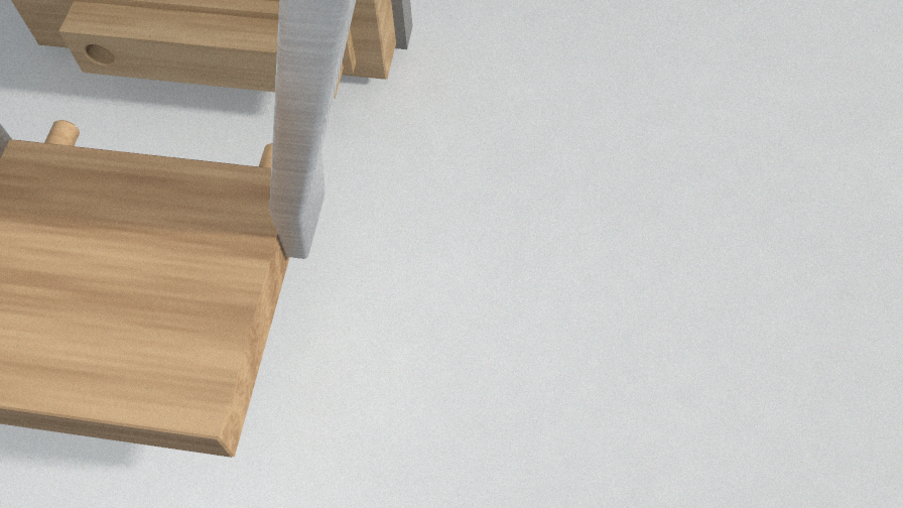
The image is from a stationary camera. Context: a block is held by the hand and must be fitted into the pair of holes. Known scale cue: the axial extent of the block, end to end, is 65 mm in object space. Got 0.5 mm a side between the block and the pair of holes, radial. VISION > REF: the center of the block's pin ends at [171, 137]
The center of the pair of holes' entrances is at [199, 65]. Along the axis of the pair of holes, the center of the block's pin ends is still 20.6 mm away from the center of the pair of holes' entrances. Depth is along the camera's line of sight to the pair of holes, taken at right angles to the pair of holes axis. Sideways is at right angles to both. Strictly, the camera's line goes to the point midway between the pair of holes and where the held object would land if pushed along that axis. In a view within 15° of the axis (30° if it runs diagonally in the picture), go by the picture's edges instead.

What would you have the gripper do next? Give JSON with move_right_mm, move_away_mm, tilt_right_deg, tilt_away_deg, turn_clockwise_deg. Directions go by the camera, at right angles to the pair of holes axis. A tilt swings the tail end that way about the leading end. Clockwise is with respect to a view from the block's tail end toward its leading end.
{"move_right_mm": 0.0, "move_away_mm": 0.0, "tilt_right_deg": 0, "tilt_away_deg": 0, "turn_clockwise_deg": 0}
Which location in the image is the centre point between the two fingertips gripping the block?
[151, 204]
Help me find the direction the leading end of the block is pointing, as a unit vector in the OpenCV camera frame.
[0.15, -0.86, 0.49]
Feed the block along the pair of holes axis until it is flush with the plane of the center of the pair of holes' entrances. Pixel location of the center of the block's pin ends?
[198, 65]
